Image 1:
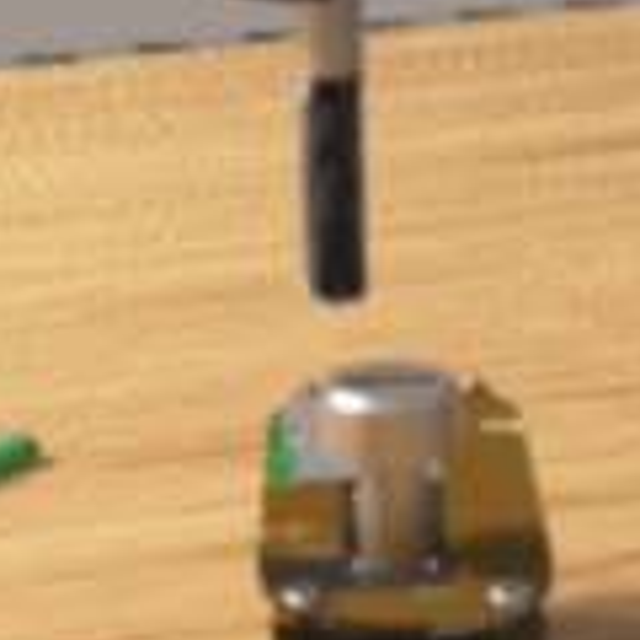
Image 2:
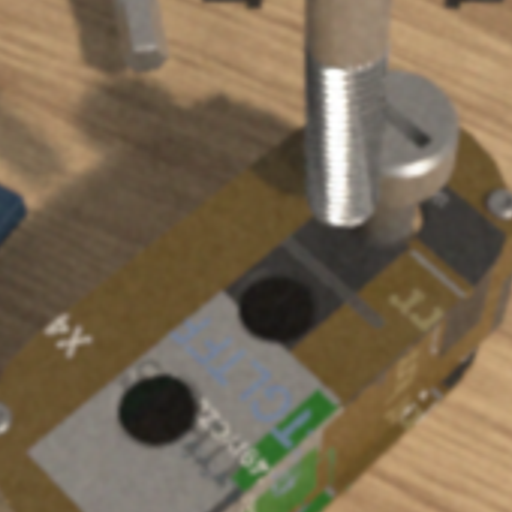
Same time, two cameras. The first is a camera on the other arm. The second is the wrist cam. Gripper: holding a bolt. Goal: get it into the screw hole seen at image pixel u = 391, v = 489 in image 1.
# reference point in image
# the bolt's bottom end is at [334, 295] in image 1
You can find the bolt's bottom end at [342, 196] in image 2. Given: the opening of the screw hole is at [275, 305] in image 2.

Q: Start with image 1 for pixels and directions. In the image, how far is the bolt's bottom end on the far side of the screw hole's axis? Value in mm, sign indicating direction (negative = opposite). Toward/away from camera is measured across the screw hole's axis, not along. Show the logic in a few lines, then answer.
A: Image 1: tip at [334, 295], screw hole at [391, 489]
Image 2: tip at [342, 196], screw hole at [275, 305]
Let g be the gap along the axis, d the offset away from image 1's camera, and s the offset to the right in image 1
s ≈ -5.8 mm
In image 1 it looks 21.9 mm out along the axis: 0.93 g + 0.38 d = 21.9
In image 2 it looks 11.3 mm out along the axis: 0.47 g - 0.59 d + 0.66 s = 11.3
Solving: g = 25.7 mm, d = -5.2 mm
Answer: -5.2
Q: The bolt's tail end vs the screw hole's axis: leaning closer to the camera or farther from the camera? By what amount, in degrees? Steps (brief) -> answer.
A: If it were straight, the bolt would be seen about 73° from end-on
It's seen about 73° from end-on
Its tail end leans 73 - 73 = 0°
Answer: 0°
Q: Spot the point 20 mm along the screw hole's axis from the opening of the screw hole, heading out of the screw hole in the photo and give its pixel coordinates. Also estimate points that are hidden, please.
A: [385, 328]
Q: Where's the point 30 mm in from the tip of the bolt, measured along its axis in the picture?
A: [329, 36]
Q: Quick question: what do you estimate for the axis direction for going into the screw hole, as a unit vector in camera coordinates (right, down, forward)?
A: [0.07, 0.97, 0.24]
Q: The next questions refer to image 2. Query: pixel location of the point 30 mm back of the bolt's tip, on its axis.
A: [347, 7]
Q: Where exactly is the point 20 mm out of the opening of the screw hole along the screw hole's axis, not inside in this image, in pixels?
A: [272, 220]
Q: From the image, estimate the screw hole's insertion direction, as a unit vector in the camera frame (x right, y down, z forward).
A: [-0.04, 0.47, 0.88]
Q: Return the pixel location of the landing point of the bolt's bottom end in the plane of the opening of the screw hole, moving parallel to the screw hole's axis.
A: [337, 309]
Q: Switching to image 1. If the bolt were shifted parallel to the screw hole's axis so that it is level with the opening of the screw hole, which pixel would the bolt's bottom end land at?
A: [342, 506]
